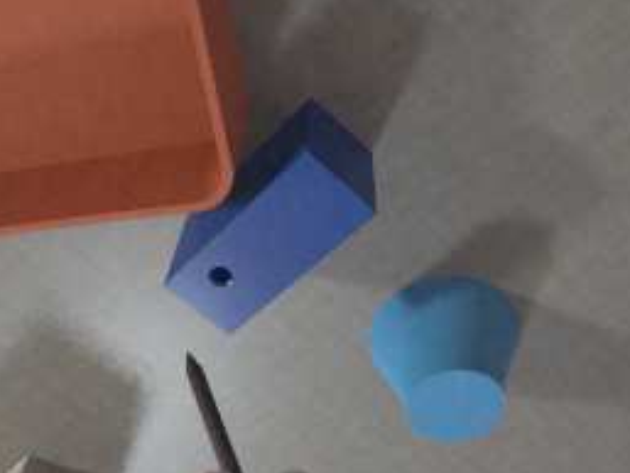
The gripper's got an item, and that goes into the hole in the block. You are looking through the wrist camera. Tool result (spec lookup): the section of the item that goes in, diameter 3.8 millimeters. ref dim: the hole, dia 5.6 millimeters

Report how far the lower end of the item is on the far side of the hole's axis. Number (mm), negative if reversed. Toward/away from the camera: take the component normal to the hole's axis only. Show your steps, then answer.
Tip at [187, 352], hole at [220, 276]
Gap along the axis ≈ 38.7 mm
Pushed straight in, it lands at [212, 257]
Its miss has a component of 16.8 px closer to the camera
Scale that way ≈ 3.02 px/mm
Offset = 16.8 / 3.02 = 5.6 mm
Final answer: -5.6
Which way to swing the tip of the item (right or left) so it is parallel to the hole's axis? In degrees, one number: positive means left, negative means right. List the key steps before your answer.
Tip at [187, 352]
30 mm back along its center line: [225, 454]
If it were straight, that would be at [163, 453]
The difference has a component of 61.5 px right
At about 5.05 px/mm, that's 61.5 / 5.05 = 12.2 mm
Its rear end leans asin(12.2 / 30) = 24° that way, so its tip points left
Final answer: -24
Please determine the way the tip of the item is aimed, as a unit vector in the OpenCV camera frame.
[-0.31, -0.65, 0.69]
